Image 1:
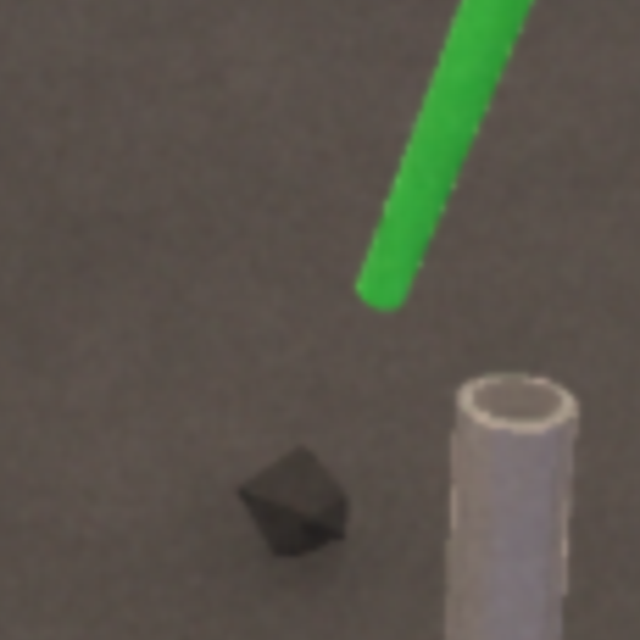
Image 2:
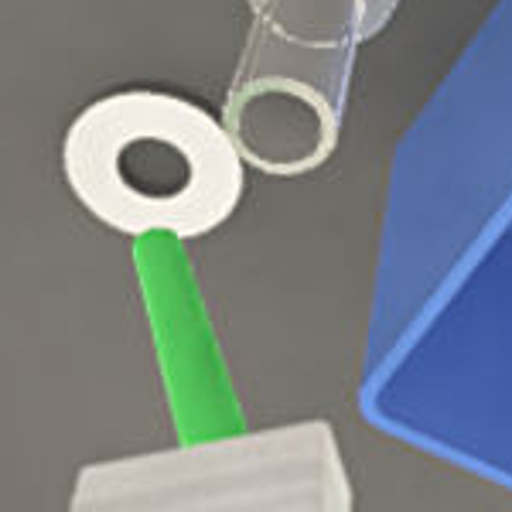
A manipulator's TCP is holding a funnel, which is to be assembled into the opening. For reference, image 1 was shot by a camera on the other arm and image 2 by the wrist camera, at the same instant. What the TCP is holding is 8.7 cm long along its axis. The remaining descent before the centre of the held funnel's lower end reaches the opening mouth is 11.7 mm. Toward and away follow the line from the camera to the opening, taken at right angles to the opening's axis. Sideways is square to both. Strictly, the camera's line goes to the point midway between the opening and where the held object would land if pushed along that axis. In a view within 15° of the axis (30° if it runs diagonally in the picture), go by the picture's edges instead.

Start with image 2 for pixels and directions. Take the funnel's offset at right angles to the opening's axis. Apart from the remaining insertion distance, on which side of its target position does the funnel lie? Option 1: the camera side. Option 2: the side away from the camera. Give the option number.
2
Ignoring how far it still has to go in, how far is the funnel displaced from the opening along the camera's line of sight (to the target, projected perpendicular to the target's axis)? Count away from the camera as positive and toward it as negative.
+12.8 mm
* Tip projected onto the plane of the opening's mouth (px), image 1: (376, 387)
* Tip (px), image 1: (380, 293)
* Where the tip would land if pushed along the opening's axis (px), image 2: (177, 189)
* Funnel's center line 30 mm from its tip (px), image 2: (207, 416)
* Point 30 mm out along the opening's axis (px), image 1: (531, 149)
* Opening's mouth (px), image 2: (279, 128)
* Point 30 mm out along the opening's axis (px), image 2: (237, 282)
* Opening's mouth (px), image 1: (516, 399)
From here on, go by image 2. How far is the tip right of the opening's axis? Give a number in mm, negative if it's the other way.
-9.2
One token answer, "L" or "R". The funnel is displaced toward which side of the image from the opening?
L
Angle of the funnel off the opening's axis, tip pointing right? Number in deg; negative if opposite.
-20
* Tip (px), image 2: (157, 246)
